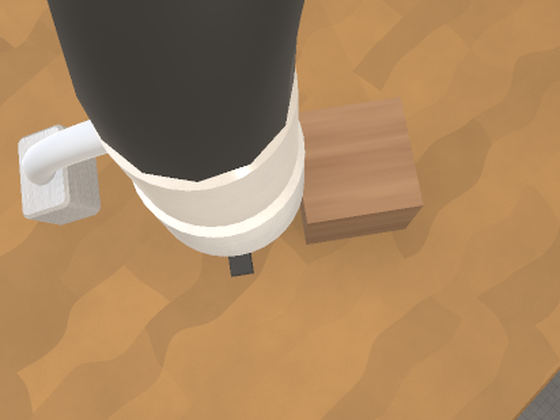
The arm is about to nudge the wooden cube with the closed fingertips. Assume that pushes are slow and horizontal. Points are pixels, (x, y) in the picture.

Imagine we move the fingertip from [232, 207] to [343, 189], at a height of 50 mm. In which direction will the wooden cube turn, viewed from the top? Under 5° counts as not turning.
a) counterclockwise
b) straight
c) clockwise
a
